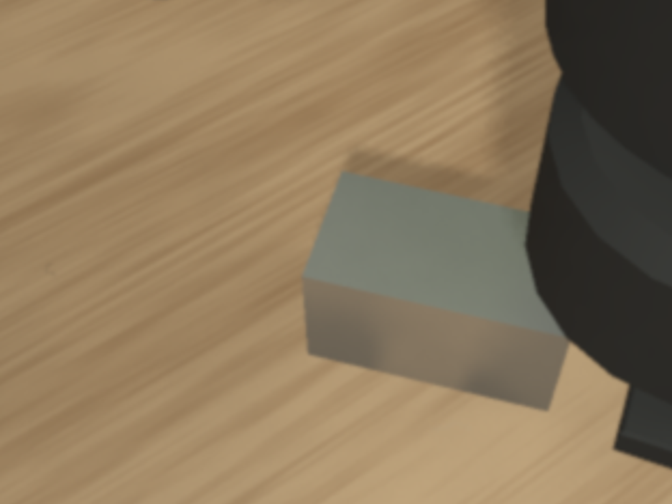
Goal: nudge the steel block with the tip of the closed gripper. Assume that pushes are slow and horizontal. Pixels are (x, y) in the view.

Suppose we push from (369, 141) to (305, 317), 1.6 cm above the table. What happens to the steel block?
It slides, and turns counterclockwise by about 55° (seen from above).
